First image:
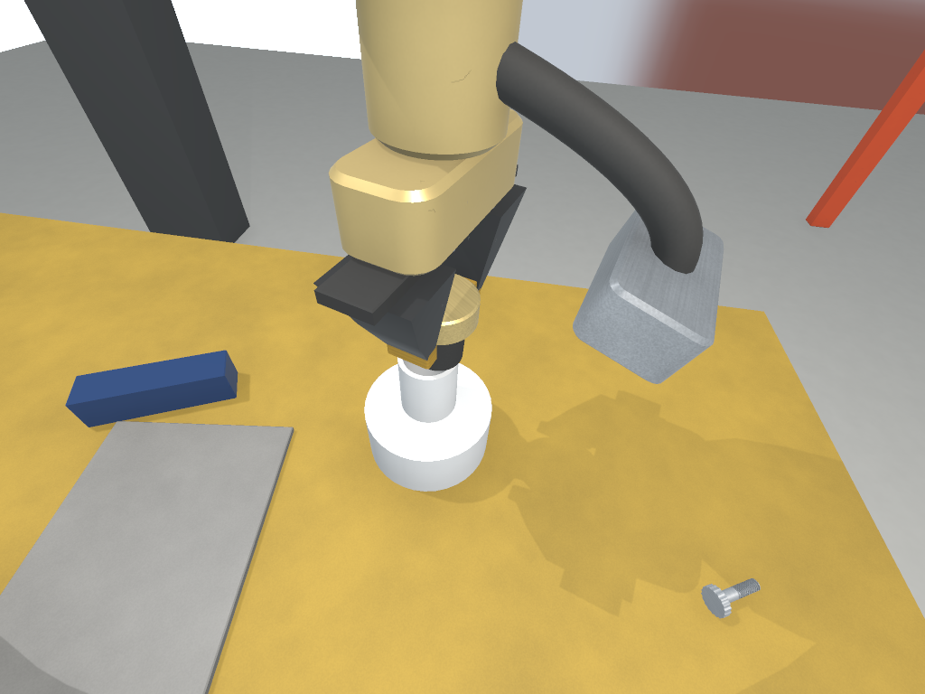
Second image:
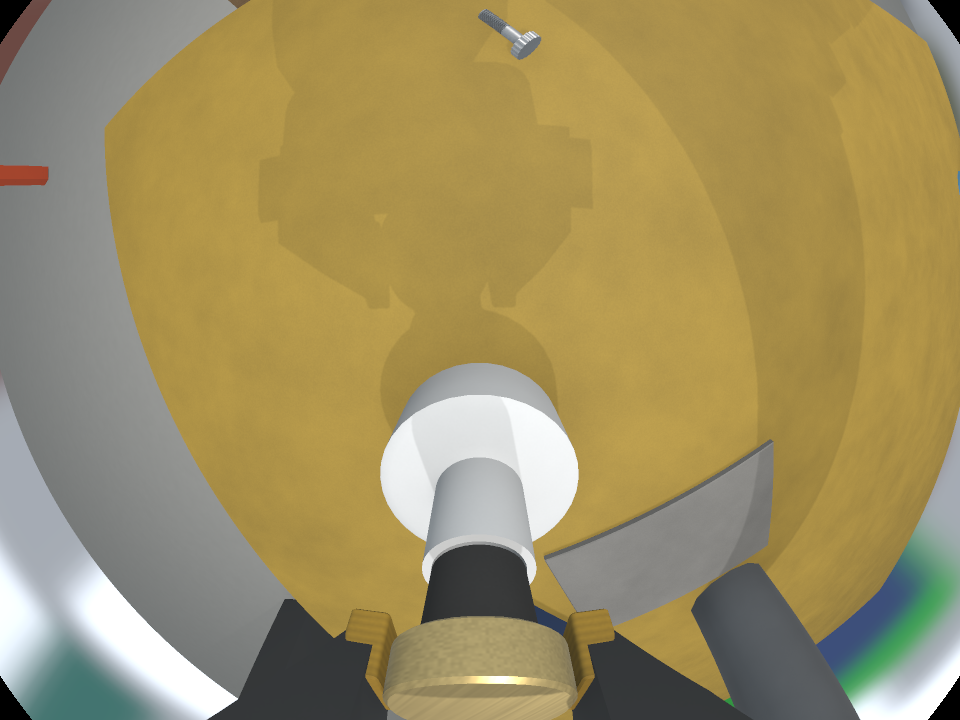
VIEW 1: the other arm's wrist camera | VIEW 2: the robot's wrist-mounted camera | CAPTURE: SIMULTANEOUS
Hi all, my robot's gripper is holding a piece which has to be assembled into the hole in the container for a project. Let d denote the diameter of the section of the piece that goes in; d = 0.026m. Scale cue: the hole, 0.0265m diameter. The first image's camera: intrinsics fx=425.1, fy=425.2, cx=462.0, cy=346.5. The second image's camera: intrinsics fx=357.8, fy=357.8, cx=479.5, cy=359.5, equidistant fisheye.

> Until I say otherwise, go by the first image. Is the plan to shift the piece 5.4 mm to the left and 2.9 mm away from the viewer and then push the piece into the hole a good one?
Yes. It's already straight, so go ahead.

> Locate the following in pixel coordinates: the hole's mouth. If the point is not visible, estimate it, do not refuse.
[428, 356]

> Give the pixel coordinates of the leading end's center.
[438, 352]

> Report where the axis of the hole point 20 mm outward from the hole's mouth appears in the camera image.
[427, 328]

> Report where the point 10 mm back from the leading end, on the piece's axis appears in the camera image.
[439, 338]

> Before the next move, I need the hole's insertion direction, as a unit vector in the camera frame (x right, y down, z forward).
[-0.05, 0.69, 0.72]

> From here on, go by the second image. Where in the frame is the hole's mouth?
[479, 573]

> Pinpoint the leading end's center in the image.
[478, 575]

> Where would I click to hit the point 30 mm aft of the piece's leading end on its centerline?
[479, 680]

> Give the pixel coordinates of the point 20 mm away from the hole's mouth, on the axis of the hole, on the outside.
[479, 632]

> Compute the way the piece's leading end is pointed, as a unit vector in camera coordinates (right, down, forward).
[-0.01, -0.28, 0.96]

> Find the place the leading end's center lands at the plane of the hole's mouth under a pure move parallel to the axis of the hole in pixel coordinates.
[478, 559]

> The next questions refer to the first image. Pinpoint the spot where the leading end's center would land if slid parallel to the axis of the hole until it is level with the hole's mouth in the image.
[438, 360]

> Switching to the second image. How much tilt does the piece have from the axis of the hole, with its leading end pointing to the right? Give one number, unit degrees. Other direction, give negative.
-1
